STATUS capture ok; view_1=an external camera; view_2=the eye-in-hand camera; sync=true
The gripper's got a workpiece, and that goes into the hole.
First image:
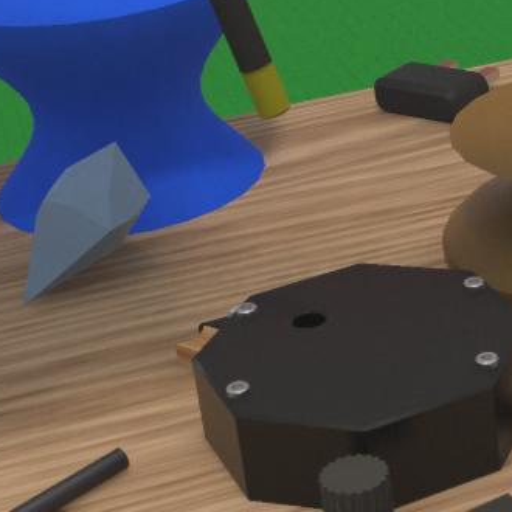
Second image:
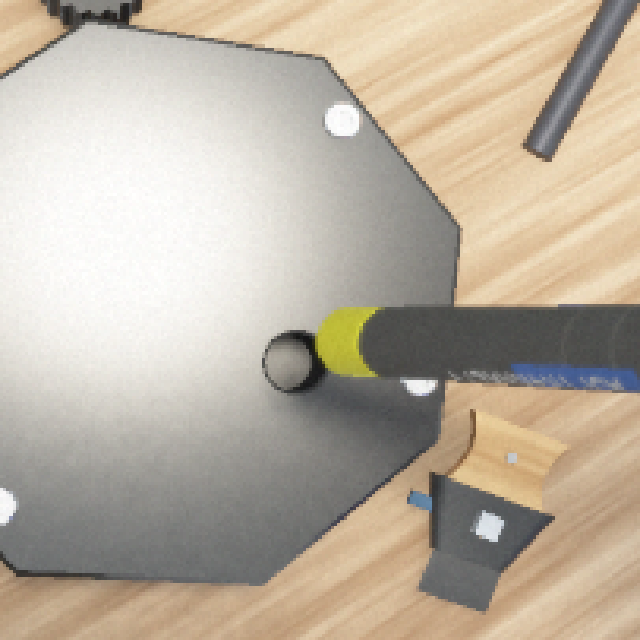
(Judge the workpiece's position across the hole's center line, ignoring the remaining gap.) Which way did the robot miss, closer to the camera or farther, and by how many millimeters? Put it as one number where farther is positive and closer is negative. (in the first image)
-2 mm
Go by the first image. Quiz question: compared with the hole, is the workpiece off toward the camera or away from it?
Toward it
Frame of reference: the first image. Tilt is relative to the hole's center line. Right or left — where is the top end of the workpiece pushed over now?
It is pushed over to the left.
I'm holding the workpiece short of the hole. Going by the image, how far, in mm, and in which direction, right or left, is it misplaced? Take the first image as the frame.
1 mm, left
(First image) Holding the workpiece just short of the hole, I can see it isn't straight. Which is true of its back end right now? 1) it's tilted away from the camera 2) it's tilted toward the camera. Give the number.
1
